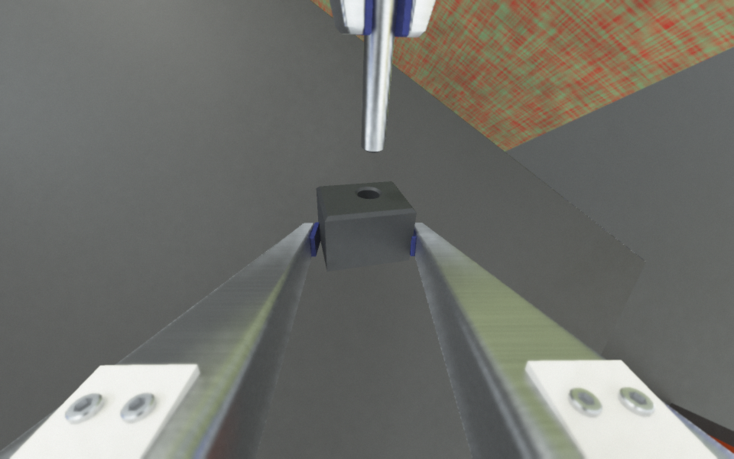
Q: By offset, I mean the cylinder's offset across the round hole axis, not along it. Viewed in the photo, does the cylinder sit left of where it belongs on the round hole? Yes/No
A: No

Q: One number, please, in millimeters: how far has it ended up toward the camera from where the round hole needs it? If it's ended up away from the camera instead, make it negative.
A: +4.6 mm

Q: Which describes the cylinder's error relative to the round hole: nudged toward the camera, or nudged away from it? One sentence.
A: It's nudged toward the camera.

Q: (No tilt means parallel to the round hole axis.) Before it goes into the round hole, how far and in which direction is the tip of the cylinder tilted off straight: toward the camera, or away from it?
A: 8° away from the camera

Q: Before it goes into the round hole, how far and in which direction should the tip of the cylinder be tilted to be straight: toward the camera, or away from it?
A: 8° toward the camera
